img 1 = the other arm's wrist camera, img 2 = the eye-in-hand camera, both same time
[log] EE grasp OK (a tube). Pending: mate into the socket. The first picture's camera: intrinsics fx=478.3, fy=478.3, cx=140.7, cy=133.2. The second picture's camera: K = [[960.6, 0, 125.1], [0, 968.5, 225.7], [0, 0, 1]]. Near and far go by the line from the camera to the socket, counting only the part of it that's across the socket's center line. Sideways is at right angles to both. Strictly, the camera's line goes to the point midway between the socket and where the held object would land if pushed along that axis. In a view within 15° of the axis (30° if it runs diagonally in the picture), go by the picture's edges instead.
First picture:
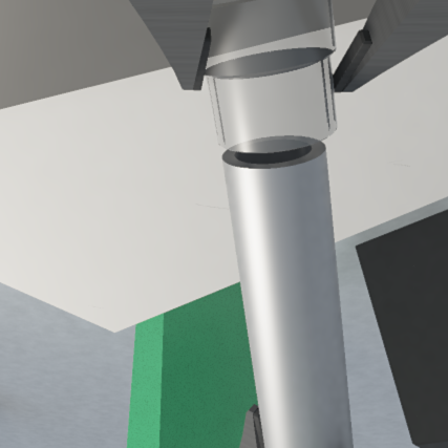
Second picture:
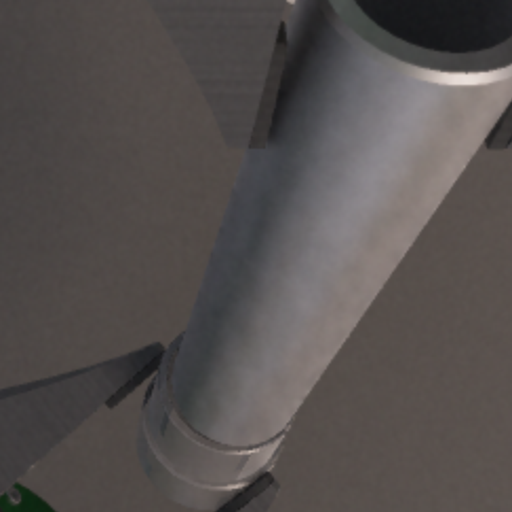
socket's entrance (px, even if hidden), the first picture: (274, 132)
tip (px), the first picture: (272, 150)
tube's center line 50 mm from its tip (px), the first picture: (291, 312)
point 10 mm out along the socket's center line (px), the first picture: (279, 167)
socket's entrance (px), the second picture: (229, 383)
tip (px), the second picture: (235, 383)
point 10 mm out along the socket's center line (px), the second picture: (237, 364)
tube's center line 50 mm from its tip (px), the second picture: (289, 273)
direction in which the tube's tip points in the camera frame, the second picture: [-0.08, 0.50, 0.86]
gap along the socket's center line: 4.6 mm
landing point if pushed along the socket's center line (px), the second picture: (231, 391)
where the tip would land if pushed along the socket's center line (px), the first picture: (270, 134)
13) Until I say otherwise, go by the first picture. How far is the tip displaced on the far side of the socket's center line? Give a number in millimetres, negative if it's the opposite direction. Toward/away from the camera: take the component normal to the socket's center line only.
-1.4
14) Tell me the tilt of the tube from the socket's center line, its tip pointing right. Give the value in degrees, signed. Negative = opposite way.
+1
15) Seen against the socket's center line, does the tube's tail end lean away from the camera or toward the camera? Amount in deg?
toward, 2°
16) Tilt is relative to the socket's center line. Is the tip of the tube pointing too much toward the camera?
No
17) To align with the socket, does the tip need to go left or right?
right
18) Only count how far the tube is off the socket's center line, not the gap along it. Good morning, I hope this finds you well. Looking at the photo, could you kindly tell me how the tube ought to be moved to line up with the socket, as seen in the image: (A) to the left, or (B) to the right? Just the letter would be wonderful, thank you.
B
